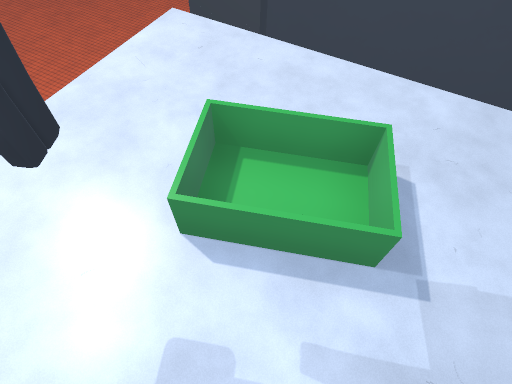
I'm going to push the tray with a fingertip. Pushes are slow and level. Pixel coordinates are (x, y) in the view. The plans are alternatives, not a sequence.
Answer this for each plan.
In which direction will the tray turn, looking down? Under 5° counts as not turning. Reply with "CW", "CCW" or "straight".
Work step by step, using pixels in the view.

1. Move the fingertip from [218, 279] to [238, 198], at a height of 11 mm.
Center of mass: [285, 183]
Looking along the push, its line passes 32 mm left of the center of mass.
Pushing on the left turns it clockwise.
Answer: CW

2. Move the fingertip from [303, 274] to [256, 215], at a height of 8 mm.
Center of mass: [285, 183]
Looking along the push, its line passes 30 mm left of the center of mass.
Pushing on the left turns it clockwise.
Answer: CW

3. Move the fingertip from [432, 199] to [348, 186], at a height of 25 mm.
Center of mass: [285, 183]
The line of the push goes through the center of mass.
That leaves almost no lever to turn it.
Answer: straight

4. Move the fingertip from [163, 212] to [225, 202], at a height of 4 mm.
Center of mass: [285, 183]
The line of the push goes through the center of mass.
That leaves almost no lever to turn it.
Answer: straight

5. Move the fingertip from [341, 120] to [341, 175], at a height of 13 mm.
Center of mass: [285, 183]
Looking along the push, its line passes 42 mm left of the center of mass.
Pushing on the left turns it clockwise.
Answer: CW

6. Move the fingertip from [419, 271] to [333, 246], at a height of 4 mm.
Center of mass: [285, 183]
Looking along the push, its line passes 32 mm left of the center of mass.
Pushing on the left turns it clockwise.
Answer: CW

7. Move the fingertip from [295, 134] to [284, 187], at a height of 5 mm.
Center of mass: [285, 183]
Looking along the push, its line passes 1 mm right of the center of mass.
That leaves almost no lever to turn it.
Answer: straight

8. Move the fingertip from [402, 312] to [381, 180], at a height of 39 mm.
Center of mass: [285, 183]
Looking along the push, its line passes 61 mm right of the center of mass.
Pushing on the right turns it counterclockwise.
Answer: CCW
